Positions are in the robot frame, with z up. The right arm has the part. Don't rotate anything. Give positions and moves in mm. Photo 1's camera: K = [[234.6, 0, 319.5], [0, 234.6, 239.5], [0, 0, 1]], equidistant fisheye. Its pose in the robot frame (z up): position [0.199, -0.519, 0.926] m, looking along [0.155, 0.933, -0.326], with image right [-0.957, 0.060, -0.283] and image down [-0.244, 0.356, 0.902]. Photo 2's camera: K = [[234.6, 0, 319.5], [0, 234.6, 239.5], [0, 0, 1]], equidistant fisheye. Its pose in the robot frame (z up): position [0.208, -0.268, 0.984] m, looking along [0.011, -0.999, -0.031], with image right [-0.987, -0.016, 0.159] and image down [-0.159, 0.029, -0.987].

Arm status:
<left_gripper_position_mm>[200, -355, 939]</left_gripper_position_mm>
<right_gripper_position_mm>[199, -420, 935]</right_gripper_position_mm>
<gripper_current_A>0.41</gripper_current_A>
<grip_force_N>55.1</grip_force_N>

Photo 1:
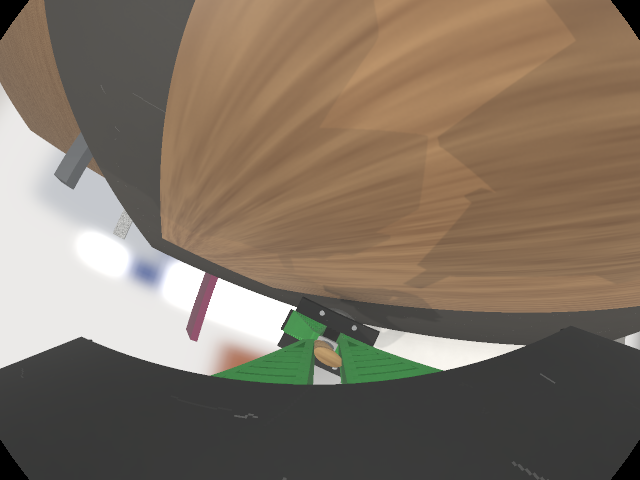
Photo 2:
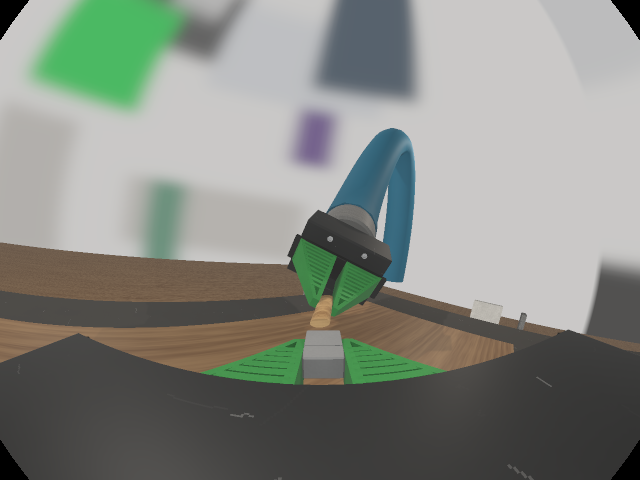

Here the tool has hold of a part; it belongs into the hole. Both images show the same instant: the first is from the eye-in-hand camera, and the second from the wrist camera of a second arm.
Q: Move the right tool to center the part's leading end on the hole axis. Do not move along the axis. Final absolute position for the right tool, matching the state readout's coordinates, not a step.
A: [197, -420, 936]
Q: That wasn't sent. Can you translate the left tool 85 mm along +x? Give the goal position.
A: [285, -355, 939]
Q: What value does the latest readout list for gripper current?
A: 0.41 A
